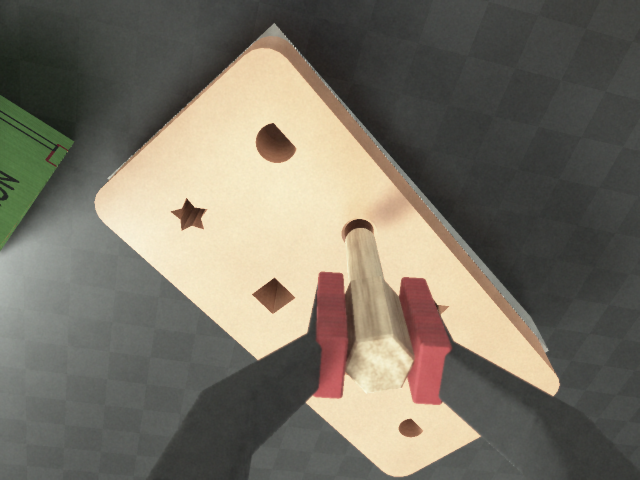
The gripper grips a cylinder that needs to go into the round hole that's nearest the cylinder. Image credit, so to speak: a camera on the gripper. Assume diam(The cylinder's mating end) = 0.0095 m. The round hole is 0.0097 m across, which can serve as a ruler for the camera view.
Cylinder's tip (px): [360, 242]
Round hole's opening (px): [359, 233]
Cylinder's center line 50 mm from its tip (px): [372, 319]
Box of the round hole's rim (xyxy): [344, 220, 374, 246]
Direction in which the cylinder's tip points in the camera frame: [0.01, -0.34, 0.94]
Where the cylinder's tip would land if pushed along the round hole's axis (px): [359, 231]

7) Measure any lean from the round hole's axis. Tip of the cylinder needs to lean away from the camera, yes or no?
No

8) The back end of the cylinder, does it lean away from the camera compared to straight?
No

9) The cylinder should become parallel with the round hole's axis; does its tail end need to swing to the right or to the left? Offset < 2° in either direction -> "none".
none

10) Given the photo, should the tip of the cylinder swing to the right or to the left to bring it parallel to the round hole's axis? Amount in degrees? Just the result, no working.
Right, 1°

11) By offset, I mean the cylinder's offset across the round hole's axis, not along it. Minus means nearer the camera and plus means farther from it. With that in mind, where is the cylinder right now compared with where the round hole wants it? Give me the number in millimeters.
-1 mm

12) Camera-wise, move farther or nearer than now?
Farther
